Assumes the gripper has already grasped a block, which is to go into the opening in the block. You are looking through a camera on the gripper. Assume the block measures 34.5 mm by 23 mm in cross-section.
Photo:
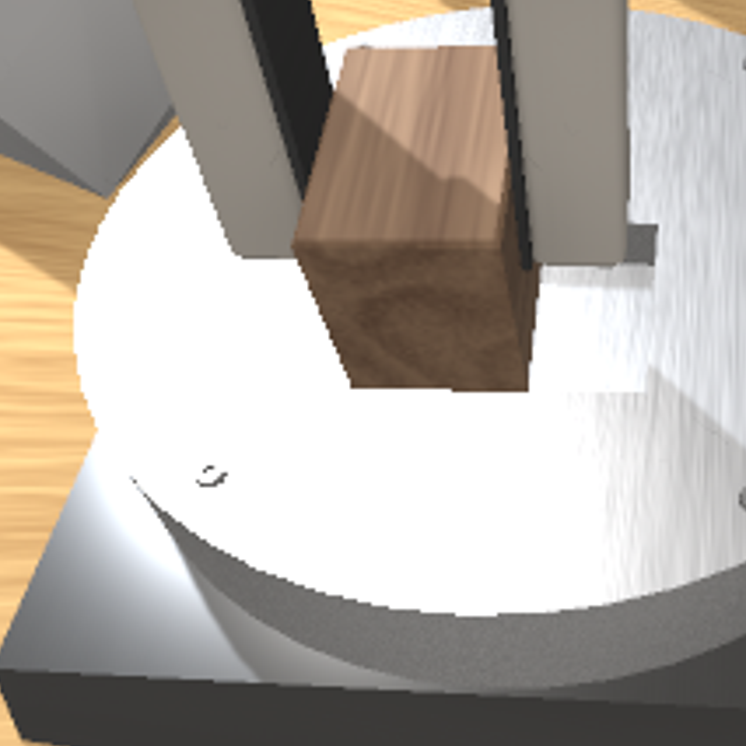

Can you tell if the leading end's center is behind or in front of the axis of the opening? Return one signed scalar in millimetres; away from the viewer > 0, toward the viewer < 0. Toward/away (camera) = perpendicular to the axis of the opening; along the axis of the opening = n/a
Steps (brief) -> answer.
Leading end at [456, 295], opening at [568, 300]
Gap along the axis ≈ 13.6 mm
Pushed straight in, it lands at [471, 365]
Its miss has a component of 53.2 px toward the viewer
Scale that way ≈ 4.65 px/mm
Offset = 53.2 / 4.65 = 11.4 mm
So: -11.4

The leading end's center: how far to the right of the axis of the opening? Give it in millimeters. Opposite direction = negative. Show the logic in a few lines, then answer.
Leading end at [456, 295], opening at [568, 300]
Gap along the axis ≈ 13.6 mm
Pushed straight in, it lands at [471, 365]
Its miss has a component of 105.9 px to the left
Scale that way ≈ 6.56 px/mm
Offset = 105.9 / 6.56 = 16.1 mm
So: -16.1

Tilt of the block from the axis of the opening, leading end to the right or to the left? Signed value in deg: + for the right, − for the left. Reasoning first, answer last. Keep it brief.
Leading end at [456, 295]
20 mm back along its center line: [426, 175]
If it were straight, that would be at [431, 168]
The difference has a component of 5.3 px to the left
At about 8.33 px/mm, that's 5.3 / 8.33 = 0.6 mm
Its tail end leans asin(0.6 / 20) = 2° that way, so its leading end points to the right
So: 2

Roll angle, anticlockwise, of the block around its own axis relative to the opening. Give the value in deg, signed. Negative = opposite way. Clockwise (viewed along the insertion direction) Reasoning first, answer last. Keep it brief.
Across its leading end, its midline runs from [378, 294] to [535, 295]
Matched to the opening, that would run from [379, 293] to [535, 297]
So it's rolled about 1° anticlockwise
So: 1

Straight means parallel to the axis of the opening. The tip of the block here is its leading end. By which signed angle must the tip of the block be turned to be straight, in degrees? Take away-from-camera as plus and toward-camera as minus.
-4°

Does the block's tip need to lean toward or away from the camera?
It needs to lean toward the camera.

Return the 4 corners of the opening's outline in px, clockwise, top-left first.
[501, 218], [658, 224], [645, 393], [468, 385]

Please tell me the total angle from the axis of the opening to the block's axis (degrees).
4 deg
